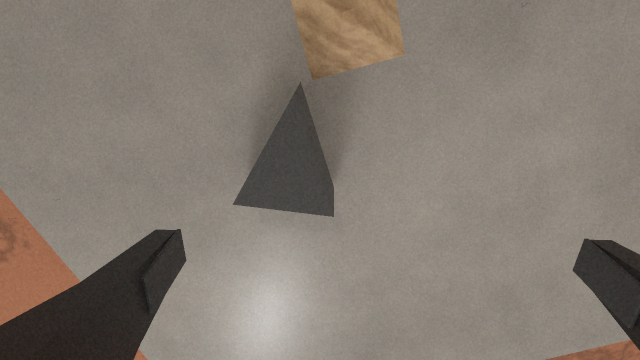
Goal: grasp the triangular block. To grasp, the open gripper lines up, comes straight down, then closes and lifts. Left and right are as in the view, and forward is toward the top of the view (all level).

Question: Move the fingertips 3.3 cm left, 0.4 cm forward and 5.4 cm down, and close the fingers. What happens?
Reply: It's held firmly, and lifts cleanly.

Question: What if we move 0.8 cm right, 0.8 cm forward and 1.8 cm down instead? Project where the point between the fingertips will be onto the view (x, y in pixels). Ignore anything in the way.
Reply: (402, 188)

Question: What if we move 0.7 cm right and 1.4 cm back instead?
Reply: (401, 295)

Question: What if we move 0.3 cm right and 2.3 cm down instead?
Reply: (379, 203)

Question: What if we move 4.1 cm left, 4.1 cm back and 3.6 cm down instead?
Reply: (250, 280)
